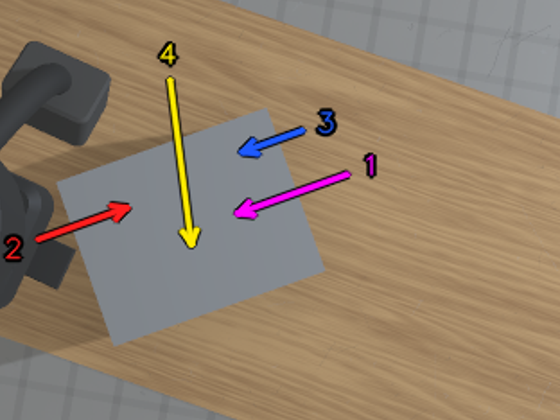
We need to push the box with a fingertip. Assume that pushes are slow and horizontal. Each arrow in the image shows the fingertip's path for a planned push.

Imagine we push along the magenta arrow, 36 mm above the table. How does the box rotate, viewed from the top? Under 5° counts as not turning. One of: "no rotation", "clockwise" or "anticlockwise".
no rotation
